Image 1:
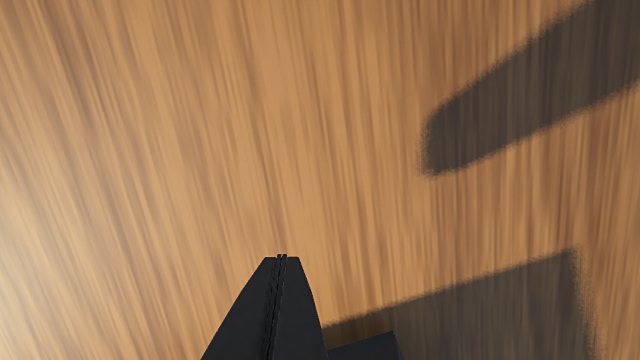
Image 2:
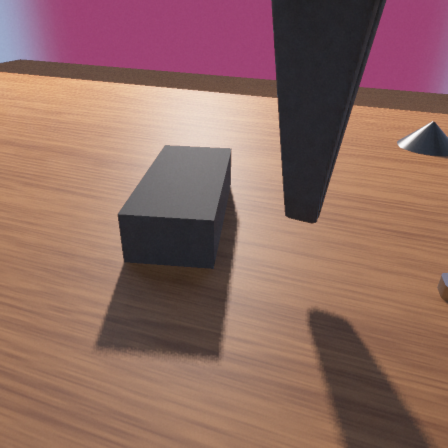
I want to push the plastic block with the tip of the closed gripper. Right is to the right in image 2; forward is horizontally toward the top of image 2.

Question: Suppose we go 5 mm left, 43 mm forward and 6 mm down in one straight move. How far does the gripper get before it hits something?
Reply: All the way
